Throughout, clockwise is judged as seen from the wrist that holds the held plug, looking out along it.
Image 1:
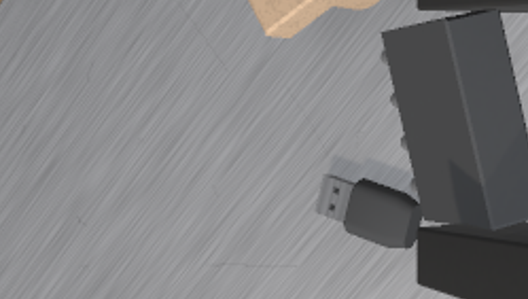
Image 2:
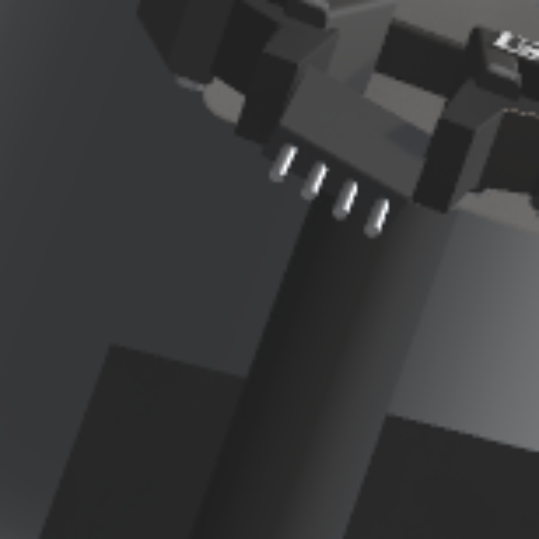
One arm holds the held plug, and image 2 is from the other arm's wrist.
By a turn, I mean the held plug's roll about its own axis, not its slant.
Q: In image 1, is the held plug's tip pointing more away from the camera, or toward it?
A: Away
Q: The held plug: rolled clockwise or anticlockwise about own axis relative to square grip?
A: Anticlockwise
